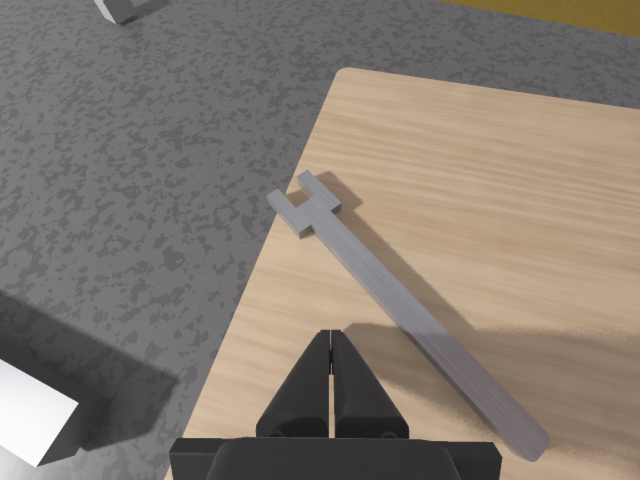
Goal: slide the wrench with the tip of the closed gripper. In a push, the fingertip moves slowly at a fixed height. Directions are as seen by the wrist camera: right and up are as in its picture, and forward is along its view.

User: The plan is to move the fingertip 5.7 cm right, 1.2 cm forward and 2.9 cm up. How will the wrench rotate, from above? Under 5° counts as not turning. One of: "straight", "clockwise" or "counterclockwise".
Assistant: counterclockwise
